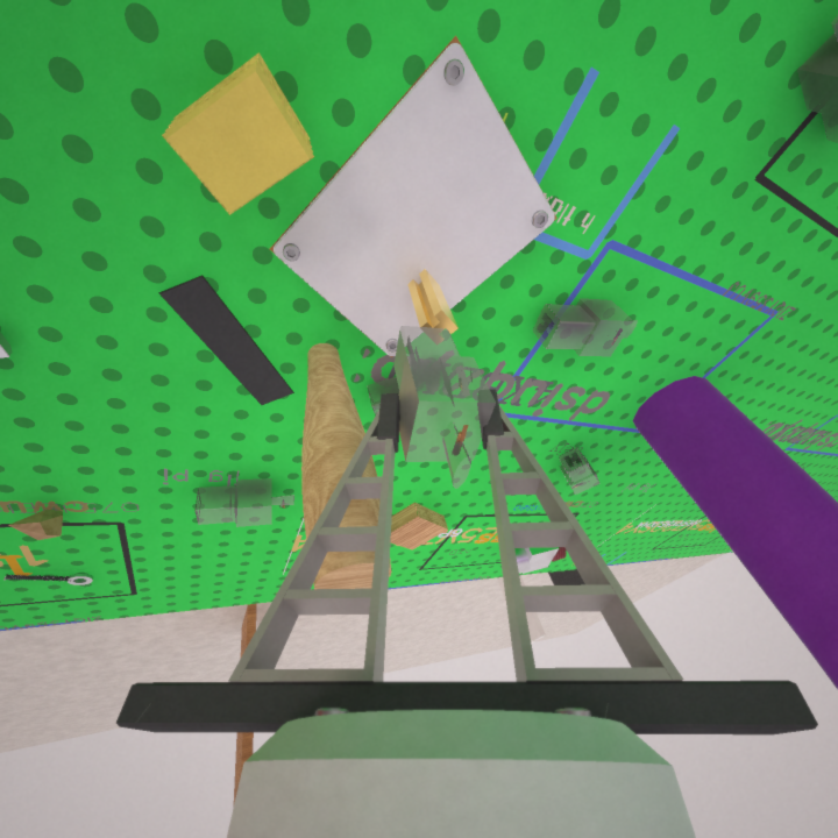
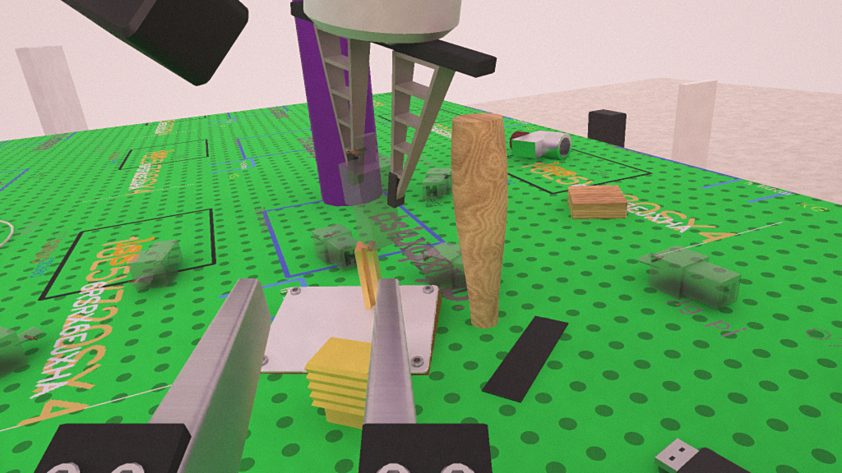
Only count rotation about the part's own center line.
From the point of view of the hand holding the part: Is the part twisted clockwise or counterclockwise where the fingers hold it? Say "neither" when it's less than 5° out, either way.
Clockwise
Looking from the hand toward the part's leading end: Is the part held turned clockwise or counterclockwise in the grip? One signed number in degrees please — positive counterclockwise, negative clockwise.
-14
